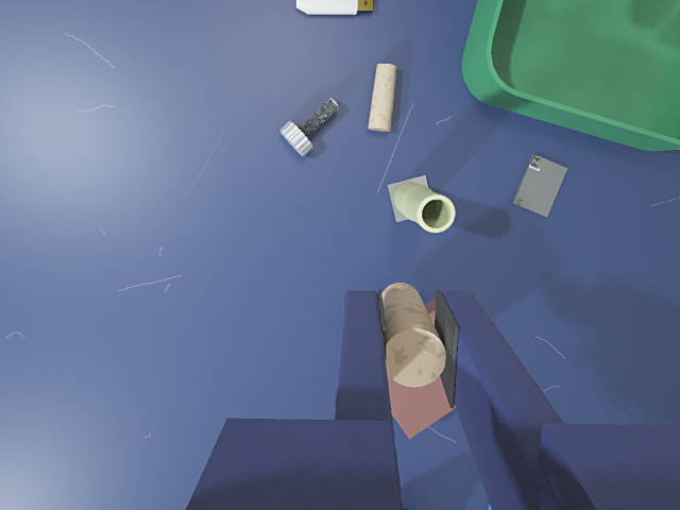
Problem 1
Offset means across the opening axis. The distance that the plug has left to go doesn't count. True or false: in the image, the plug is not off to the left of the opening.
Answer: False
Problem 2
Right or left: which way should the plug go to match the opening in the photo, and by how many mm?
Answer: Right, 25.7 mm
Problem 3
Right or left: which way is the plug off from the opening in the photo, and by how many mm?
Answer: Left, 25.7 mm
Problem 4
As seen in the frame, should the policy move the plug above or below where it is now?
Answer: Above
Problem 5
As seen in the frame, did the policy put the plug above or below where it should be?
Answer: Below
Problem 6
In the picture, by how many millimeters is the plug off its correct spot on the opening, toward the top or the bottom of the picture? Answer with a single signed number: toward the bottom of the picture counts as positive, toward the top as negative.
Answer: +14.4 mm
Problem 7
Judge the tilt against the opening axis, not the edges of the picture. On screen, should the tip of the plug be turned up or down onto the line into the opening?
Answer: down
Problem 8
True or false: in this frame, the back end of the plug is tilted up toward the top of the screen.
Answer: False
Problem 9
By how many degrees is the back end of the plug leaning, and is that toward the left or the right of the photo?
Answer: 2.0°, toward the left.
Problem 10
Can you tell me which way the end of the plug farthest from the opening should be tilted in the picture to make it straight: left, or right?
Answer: Right
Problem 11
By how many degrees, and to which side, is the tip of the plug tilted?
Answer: 2.0° to the right
